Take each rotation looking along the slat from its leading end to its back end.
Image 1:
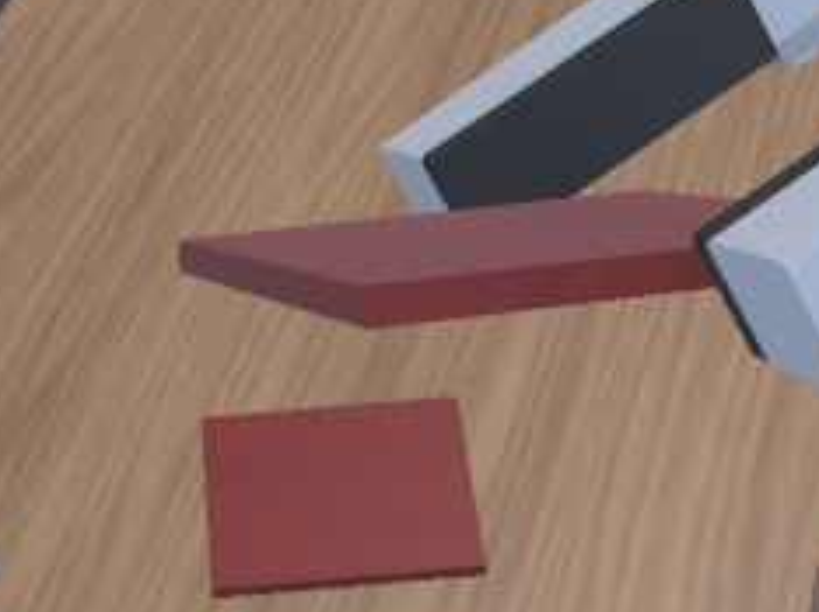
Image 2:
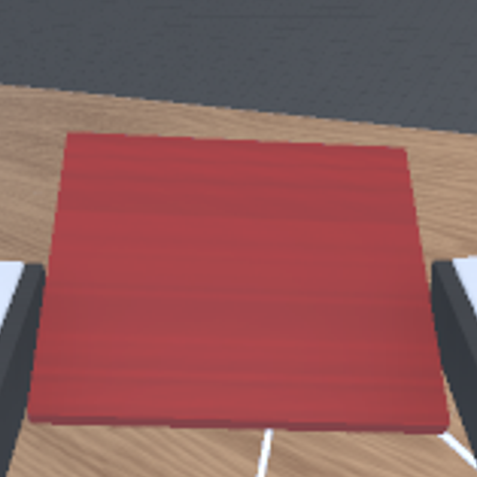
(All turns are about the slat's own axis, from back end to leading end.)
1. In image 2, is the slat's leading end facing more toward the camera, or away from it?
away
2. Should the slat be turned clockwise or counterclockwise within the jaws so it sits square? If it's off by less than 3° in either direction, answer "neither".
clockwise
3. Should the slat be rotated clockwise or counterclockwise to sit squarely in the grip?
clockwise
